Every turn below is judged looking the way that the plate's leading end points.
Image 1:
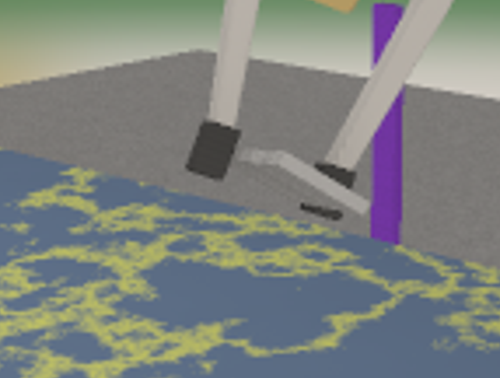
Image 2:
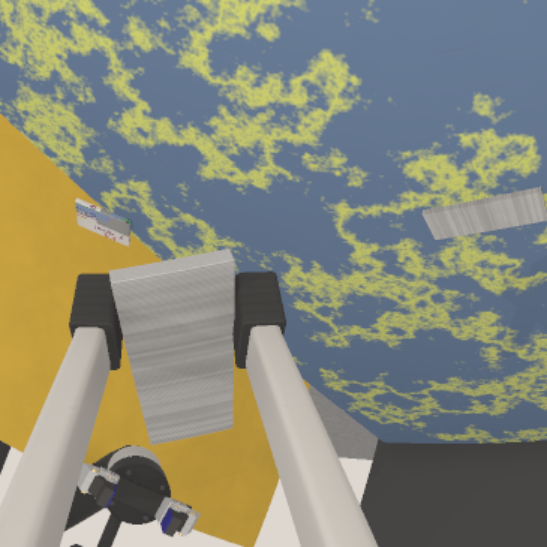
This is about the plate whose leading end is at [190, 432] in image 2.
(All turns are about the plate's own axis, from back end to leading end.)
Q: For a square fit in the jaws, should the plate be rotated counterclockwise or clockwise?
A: clockwise
